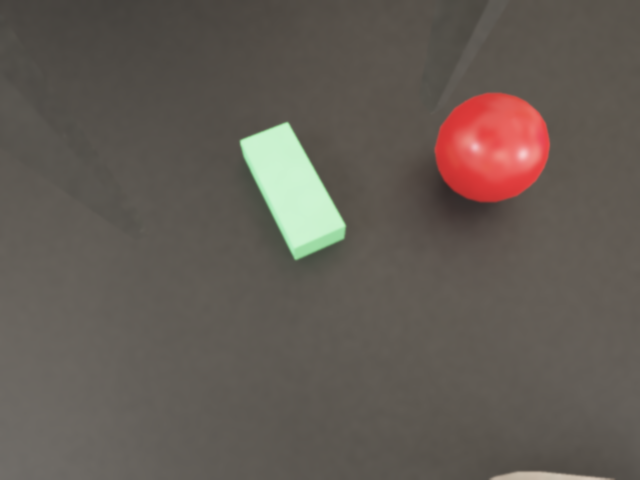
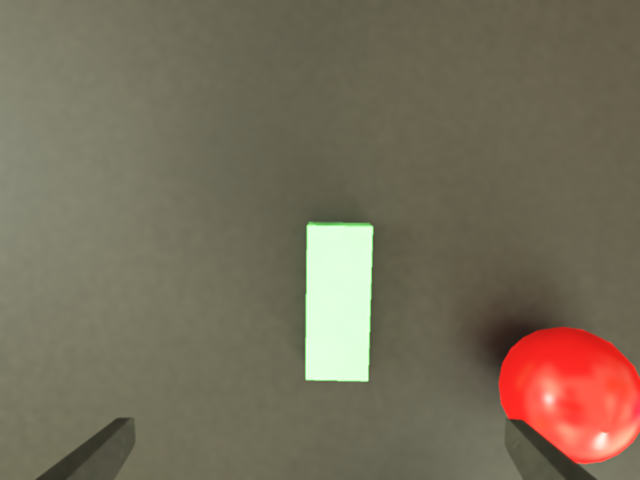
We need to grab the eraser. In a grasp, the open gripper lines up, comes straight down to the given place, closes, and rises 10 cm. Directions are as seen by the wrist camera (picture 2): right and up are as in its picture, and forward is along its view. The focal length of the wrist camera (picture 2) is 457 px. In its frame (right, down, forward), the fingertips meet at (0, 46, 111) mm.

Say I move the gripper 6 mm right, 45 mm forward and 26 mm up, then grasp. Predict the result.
It's held firmly, and lifts cleanly.

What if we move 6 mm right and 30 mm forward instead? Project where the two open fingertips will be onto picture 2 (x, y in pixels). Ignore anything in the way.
(193, 389) and (484, 389)
